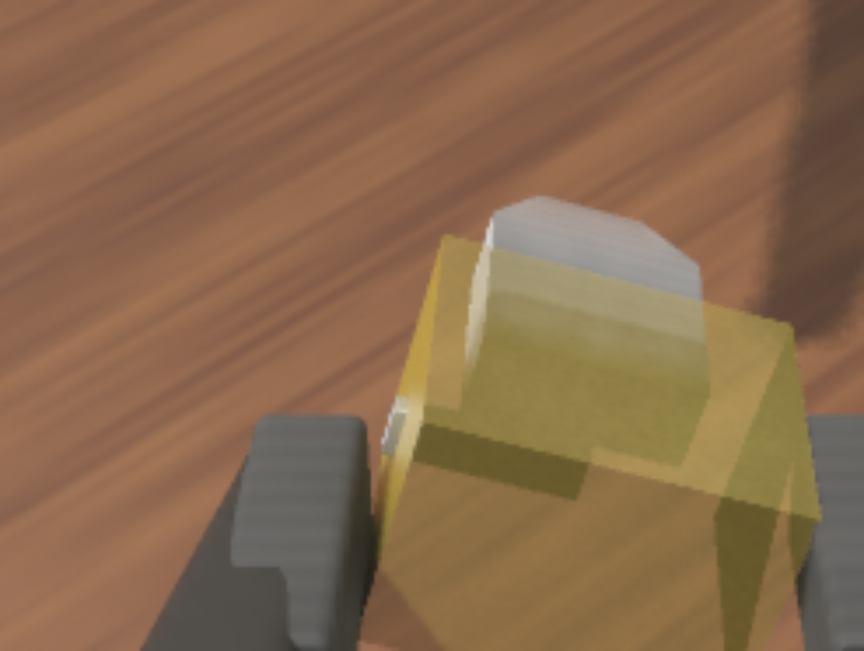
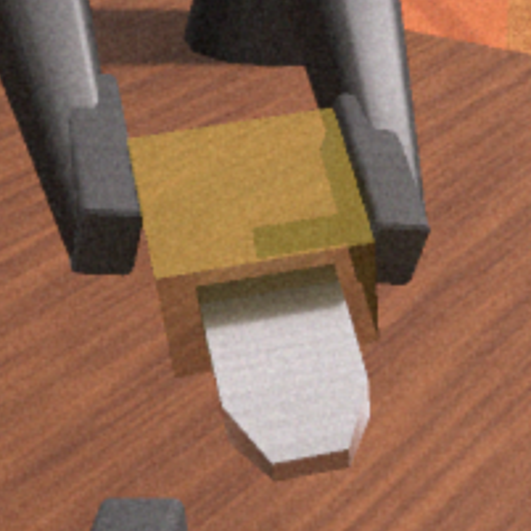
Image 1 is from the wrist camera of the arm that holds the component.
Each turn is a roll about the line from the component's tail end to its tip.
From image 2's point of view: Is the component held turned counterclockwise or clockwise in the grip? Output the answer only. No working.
counterclockwise
